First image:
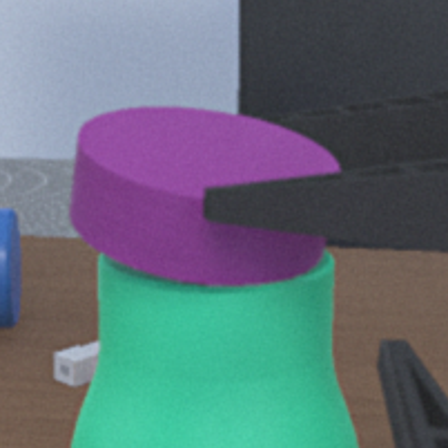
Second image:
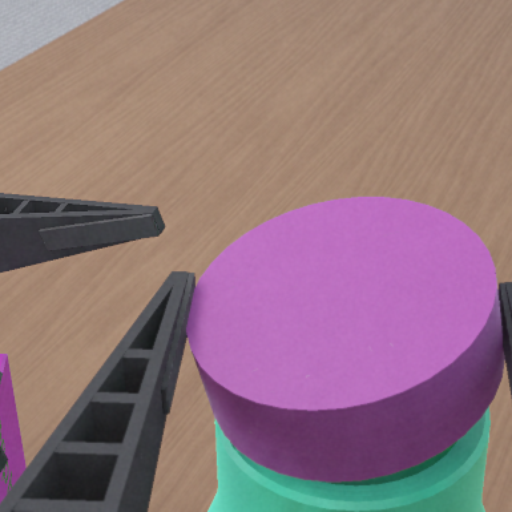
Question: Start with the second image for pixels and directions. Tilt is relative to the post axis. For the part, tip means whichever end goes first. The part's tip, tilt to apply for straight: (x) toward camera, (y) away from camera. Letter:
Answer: x

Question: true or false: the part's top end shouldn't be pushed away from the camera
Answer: false

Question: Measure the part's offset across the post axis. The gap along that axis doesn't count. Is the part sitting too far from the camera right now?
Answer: Yes

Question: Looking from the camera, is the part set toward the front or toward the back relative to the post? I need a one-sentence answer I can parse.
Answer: It is set toward the back.

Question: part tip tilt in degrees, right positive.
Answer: 10.9

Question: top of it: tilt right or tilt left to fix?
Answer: right
